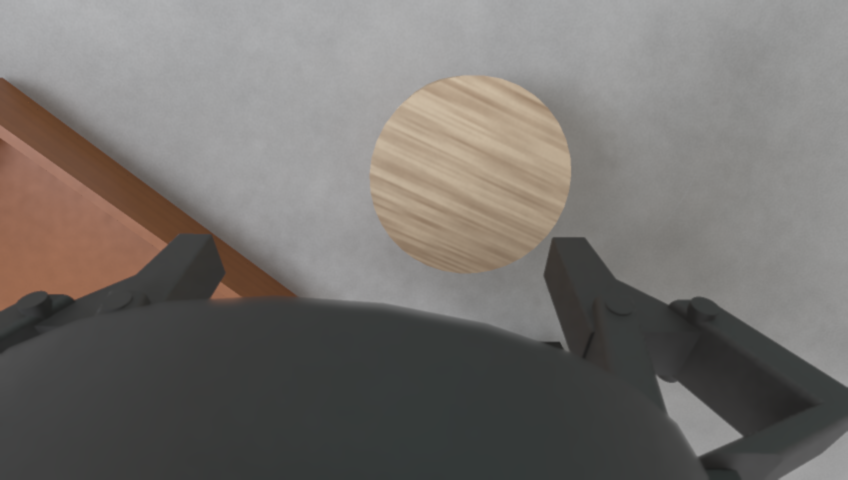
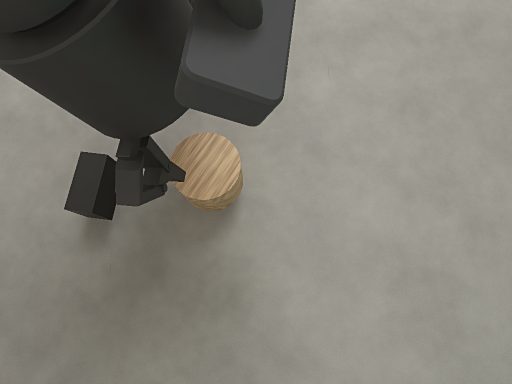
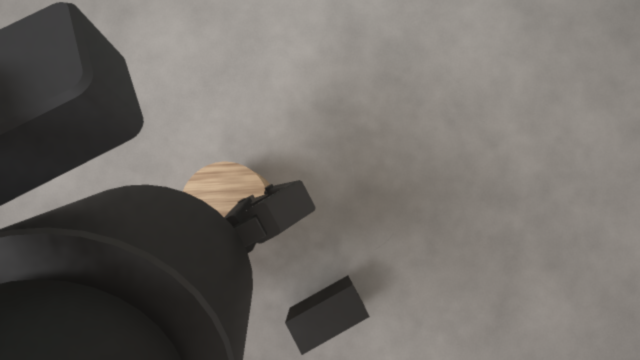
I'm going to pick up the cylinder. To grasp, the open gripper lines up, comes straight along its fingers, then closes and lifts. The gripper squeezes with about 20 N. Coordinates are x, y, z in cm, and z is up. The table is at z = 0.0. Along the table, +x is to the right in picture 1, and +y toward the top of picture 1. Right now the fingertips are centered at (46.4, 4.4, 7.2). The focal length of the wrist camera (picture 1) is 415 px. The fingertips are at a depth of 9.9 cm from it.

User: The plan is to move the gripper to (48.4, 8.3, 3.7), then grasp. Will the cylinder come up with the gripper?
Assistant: No

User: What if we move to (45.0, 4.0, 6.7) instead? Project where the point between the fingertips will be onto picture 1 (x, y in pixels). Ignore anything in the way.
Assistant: (328, 265)

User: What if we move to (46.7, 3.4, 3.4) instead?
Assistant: (402, 238)

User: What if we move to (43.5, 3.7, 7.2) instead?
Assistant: (264, 282)

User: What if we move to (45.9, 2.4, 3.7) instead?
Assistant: (380, 270)

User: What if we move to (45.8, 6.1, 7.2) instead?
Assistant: (355, 186)

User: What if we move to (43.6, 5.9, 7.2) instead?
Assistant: (257, 194)

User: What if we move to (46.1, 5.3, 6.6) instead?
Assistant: (372, 214)
